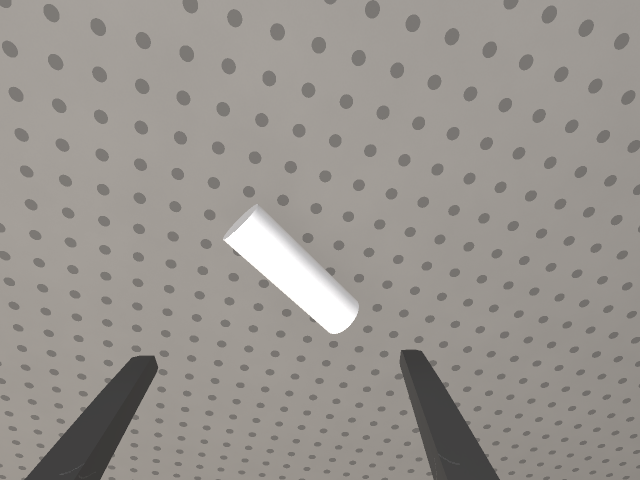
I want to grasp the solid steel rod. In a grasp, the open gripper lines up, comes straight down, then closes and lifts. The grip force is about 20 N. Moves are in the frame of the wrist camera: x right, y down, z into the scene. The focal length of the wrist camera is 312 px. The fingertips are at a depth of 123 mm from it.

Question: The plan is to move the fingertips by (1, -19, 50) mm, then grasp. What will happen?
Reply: The fingers miss it, and close on air.

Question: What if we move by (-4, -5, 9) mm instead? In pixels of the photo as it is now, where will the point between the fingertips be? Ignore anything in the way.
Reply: (271, 338)

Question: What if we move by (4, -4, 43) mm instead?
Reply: (296, 321)
